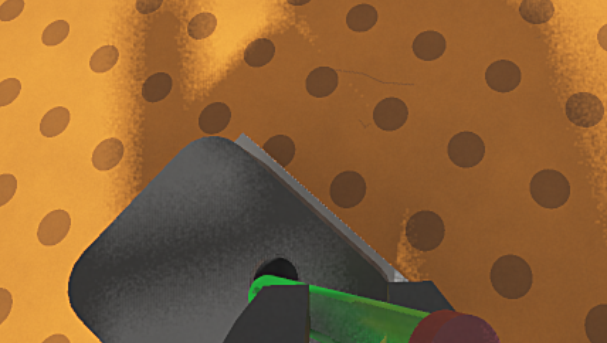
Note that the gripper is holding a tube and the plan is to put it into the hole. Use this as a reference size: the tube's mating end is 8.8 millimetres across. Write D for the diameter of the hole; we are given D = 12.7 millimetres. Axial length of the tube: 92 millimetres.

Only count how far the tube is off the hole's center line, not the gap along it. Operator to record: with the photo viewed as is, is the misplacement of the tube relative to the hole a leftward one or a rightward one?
Rightward
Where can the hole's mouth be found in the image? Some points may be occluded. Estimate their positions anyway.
x=275, y=280
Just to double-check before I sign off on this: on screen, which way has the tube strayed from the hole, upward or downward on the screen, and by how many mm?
Downward, 1.6 mm
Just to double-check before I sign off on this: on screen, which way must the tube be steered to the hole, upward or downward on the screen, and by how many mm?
Upward, 1.6 mm
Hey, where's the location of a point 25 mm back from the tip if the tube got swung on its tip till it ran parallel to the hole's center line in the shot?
x=243, y=303
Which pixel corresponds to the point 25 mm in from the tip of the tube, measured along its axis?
x=295, y=304
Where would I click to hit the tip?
x=265, y=294
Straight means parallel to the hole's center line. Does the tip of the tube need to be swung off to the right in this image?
Yes.
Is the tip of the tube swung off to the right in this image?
No.
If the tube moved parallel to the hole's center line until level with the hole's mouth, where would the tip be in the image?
x=281, y=287
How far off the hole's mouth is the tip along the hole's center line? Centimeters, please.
Unclear from nearly end-on: about 1.40 to 3.40 cm. A look from the side would settle it.
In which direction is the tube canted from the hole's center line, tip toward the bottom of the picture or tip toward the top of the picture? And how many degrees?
1.0° up
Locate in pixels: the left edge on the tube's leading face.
x=249, y=294
